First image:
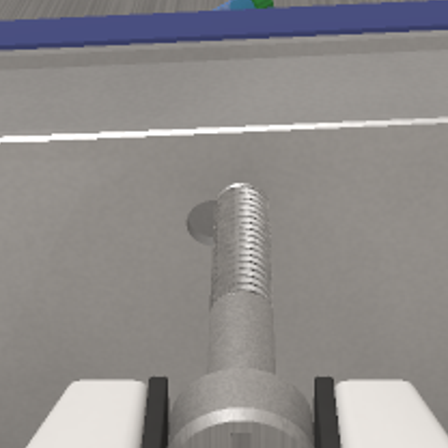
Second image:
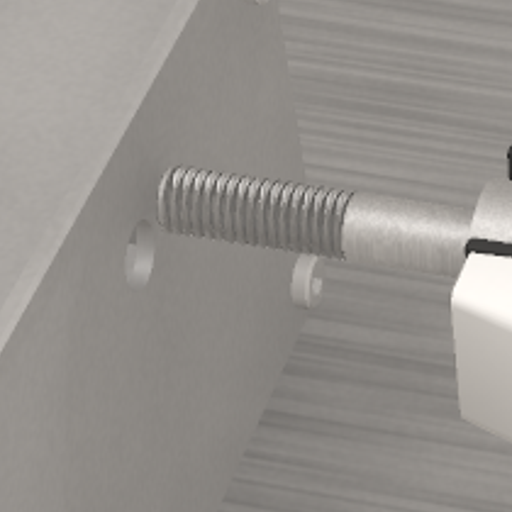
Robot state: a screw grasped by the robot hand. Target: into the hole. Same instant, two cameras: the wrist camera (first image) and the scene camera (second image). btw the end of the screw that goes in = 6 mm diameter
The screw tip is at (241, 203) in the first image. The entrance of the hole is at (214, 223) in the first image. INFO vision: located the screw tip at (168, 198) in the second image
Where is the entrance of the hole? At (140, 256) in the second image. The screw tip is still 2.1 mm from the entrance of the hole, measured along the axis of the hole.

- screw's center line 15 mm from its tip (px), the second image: (337, 224)
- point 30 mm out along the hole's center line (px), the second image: (478, 307)
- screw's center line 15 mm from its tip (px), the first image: (241, 304)
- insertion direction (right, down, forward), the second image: [-0.97, -0.16, 0.16]
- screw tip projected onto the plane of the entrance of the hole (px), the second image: (145, 194)
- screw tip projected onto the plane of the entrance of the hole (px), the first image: (241, 192)
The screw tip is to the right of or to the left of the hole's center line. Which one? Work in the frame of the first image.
right
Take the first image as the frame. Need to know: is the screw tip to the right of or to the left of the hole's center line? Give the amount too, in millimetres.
2.9 mm right
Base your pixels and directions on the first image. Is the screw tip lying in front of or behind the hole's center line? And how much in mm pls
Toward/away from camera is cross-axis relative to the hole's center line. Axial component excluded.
4.3 mm in front
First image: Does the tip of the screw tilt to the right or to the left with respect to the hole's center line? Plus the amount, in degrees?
0°
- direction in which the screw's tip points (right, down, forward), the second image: [-0.97, -0.17, 0.15]
